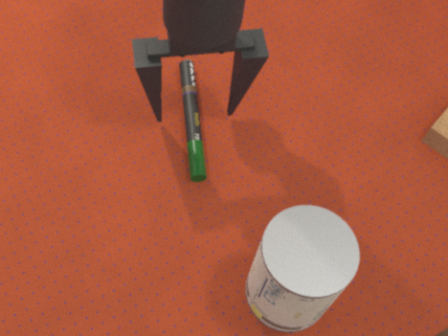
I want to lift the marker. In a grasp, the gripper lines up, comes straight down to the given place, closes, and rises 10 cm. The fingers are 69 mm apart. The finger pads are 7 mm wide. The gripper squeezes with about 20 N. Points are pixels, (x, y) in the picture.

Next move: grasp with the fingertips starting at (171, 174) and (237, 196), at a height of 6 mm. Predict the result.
A finger catches its edge, and pushes it aside.
